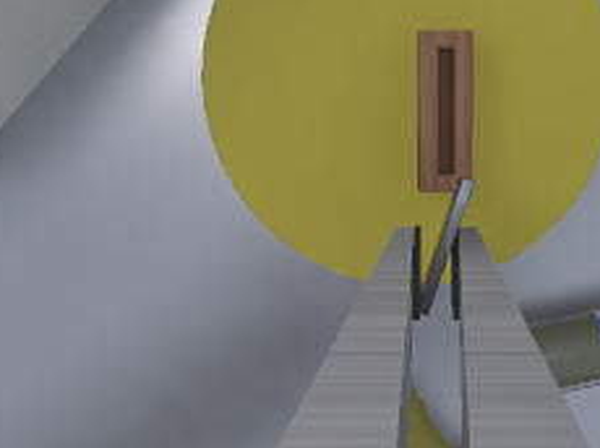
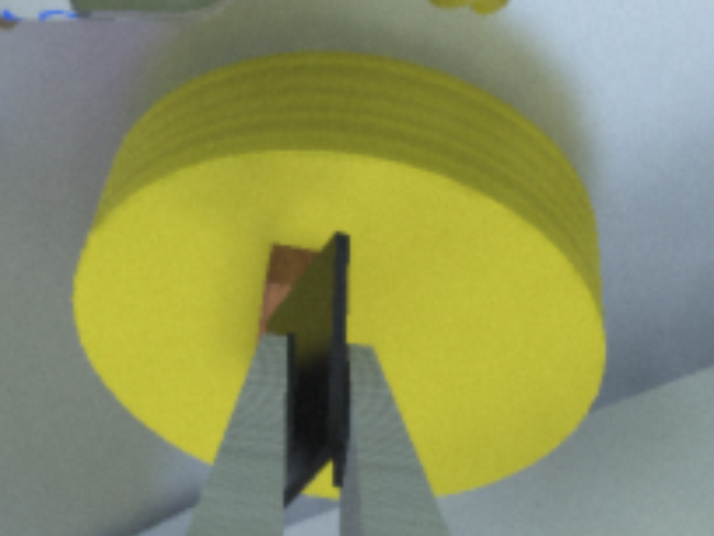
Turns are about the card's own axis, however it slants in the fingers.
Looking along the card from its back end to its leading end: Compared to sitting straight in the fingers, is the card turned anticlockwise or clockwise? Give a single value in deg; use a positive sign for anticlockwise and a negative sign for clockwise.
-19
